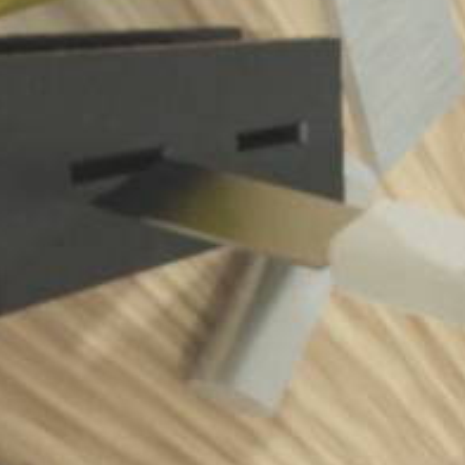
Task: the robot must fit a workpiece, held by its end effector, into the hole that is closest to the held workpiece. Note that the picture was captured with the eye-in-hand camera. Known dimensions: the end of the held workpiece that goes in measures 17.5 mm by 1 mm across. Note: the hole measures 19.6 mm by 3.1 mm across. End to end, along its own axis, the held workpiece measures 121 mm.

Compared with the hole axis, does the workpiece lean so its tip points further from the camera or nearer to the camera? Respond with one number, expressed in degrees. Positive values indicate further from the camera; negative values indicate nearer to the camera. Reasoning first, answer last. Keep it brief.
Tip at [129, 180]
50 mm back along its center line: [400, 255]
If it were straight, that would be at [399, 221]
The difference has a component of 7.0 px further from the camera
At about 3.4 px/mm, that's 7.0 / 3.4 = 2.1 mm
Its tail end leans asin(2.1 / 50) = 2° that way, so its tip points nearer to the camera
=> -2
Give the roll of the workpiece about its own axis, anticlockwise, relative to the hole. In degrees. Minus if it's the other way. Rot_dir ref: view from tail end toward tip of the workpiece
16
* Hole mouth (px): [123, 167]
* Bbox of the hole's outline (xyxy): [74, 150, 168, 186]
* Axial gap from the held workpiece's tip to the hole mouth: 1.3 mm
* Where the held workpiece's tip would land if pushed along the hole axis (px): [122, 179]
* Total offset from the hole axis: 2.0 mm
